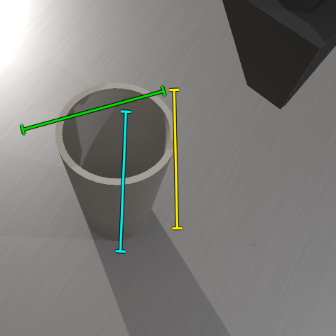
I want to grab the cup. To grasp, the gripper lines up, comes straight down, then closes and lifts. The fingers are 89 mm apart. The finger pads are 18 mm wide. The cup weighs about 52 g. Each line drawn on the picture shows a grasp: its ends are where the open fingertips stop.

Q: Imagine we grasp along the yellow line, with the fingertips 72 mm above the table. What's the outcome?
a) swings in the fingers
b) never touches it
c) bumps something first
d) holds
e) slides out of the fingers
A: e
